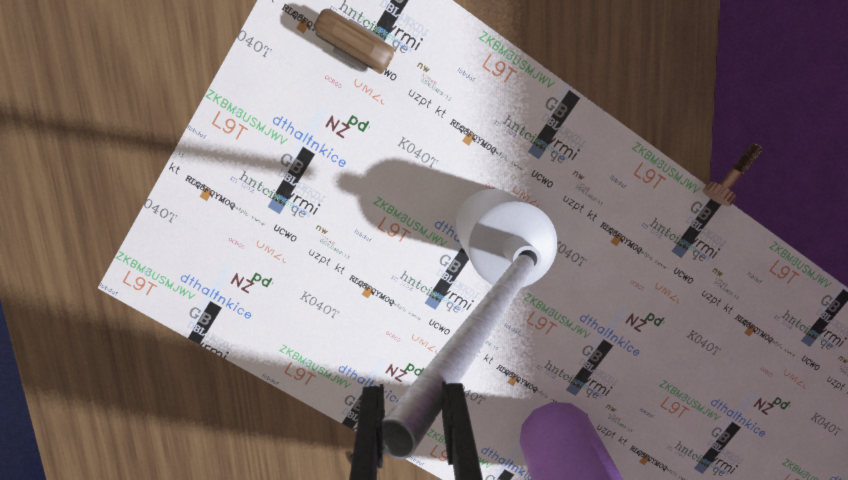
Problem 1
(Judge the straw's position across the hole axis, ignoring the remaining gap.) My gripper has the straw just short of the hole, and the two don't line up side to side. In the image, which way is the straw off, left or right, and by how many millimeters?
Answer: Left, 6.7 mm
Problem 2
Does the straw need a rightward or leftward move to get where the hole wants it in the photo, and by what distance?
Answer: Rightward, 6.7 mm
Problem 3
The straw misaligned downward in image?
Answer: No
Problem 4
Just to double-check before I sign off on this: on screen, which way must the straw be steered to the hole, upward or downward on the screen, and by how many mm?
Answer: Downward, 2.3 mm
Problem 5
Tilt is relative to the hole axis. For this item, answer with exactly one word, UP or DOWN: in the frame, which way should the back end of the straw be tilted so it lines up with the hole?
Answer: UP
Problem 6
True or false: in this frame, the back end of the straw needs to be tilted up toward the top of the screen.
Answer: True
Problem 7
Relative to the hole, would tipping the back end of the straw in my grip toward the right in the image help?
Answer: Yes
